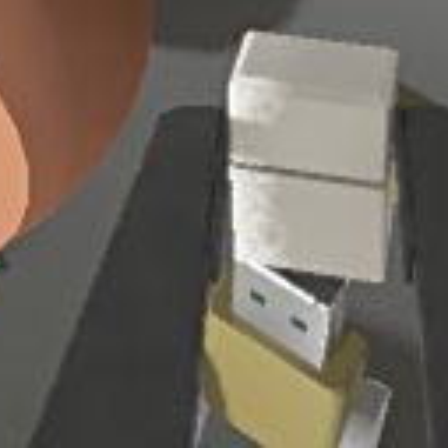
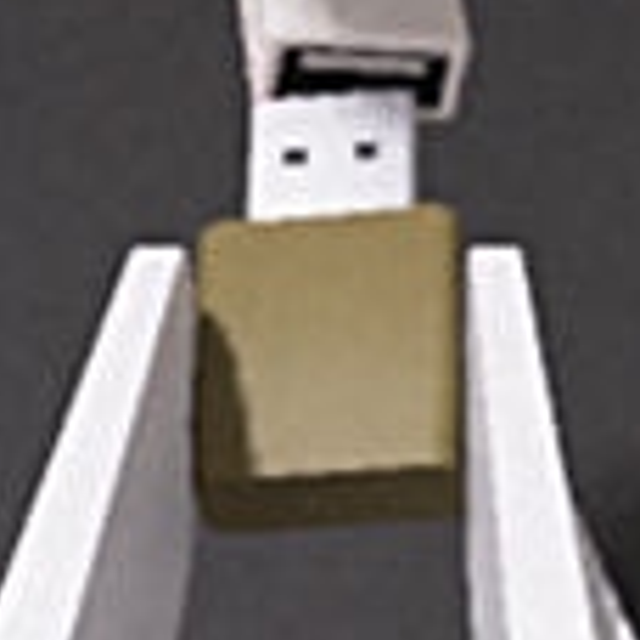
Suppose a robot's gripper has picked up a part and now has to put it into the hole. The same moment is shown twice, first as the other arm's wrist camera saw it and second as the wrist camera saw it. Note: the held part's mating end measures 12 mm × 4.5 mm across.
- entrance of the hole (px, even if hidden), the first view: [314, 240]
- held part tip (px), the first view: [292, 264]
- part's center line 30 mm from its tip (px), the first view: [277, 402]
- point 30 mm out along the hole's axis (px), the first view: [314, 430]
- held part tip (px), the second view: [336, 113]
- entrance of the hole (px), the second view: [362, 78]
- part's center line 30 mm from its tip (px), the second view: [329, 458]
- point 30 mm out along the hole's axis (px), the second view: [415, 372]
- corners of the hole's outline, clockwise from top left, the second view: [288, 50], [445, 59], [433, 106], [279, 97]
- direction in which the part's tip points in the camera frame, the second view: [0.00, -0.82, 0.58]
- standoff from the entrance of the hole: 4.1 mm
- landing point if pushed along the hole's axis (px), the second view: [330, 77]
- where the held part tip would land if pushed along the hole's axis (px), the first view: [291, 236]
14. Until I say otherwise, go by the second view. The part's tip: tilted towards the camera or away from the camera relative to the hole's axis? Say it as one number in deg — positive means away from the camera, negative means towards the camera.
-7
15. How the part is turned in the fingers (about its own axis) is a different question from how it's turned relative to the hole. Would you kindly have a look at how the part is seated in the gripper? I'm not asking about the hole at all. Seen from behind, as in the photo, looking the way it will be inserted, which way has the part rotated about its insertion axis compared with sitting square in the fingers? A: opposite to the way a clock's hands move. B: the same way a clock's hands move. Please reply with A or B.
A
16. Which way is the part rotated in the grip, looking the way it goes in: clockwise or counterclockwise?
counterclockwise
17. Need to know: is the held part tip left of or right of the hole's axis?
left
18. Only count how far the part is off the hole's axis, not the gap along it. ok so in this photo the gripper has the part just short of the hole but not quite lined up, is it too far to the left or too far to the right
too far to the left
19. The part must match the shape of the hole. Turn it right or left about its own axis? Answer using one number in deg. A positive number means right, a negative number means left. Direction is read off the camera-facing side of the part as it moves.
19
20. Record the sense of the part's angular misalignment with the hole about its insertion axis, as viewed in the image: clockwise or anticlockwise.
anticlockwise
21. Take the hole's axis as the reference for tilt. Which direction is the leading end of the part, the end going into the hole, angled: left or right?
right
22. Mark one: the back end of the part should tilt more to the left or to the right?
right
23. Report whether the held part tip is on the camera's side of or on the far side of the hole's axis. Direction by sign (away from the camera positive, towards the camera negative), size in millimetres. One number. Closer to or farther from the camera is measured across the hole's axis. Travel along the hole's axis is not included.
-0.7
